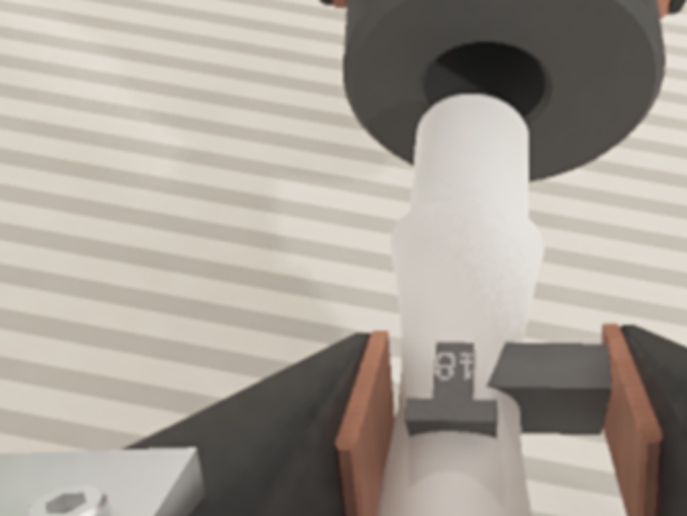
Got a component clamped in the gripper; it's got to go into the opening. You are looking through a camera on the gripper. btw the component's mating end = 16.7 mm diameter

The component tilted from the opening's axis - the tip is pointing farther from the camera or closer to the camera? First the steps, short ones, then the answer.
Tip at [472, 134]
50 mm back along its center line: [457, 437]
If it were straight, that would be at [478, 450]
The difference has a component of 10.9 px closer to the camera
At about 2.61 px/mm, that's 10.9 / 2.61 = 4.2 mm
Its rear end leans asin(4.2 / 50) = 5° that way, so its tip points farther from the camera
Answer: Farther
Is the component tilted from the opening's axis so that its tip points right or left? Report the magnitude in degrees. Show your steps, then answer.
Tip at [472, 134]
50 mm back along its center line: [457, 437]
If it were straight, that would be at [478, 450]
The difference has a component of 20.8 px left
At about 8.07 px/mm, that's 20.8 / 8.07 = 2.6 mm
Its rear end leans asin(2.6 / 50) = 3° that way, so its tip points right
Answer: 3 degrees right
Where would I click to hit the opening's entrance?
[484, 92]
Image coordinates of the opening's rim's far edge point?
[485, 132]
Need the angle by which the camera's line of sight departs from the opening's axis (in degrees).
48
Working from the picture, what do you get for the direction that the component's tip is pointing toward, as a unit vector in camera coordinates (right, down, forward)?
[0.04, -0.86, 0.50]
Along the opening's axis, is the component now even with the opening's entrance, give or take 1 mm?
No
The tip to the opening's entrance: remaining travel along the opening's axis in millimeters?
7.8 mm
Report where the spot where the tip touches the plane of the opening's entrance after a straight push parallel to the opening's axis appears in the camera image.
[472, 94]
